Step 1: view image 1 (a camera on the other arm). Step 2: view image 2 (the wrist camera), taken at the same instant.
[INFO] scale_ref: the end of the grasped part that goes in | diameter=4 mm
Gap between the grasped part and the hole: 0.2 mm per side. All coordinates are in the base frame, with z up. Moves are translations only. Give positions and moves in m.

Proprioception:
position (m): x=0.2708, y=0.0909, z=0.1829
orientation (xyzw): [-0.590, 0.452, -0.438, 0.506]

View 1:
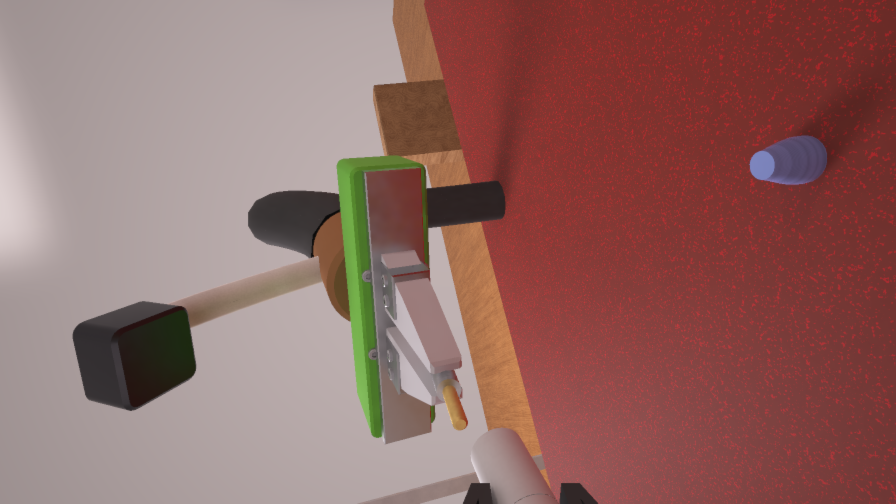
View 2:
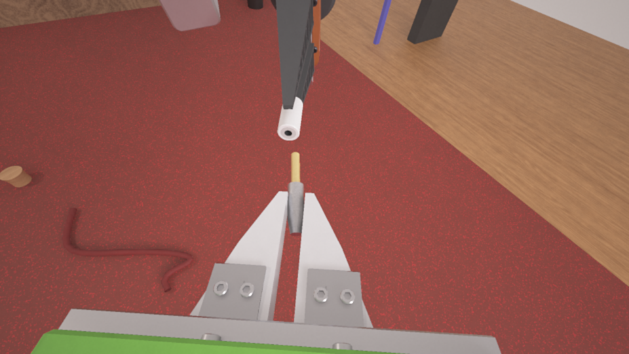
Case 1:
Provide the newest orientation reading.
[-0.590, 0.452, -0.438, 0.506]
